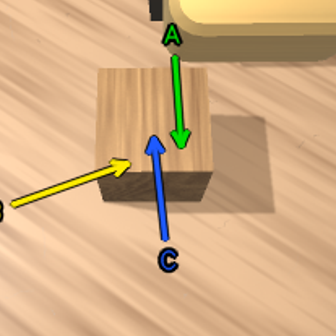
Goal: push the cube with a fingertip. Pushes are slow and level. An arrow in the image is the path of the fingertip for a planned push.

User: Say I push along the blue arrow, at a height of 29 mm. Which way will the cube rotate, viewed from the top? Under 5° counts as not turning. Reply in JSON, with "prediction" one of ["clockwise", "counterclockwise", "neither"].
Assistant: {"prediction": "neither"}

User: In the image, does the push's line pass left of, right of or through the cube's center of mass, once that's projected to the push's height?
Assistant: Through it

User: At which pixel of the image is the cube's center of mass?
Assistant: (152, 138)

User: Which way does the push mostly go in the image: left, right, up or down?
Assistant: up

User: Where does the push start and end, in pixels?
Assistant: From (165, 238) to (153, 138)
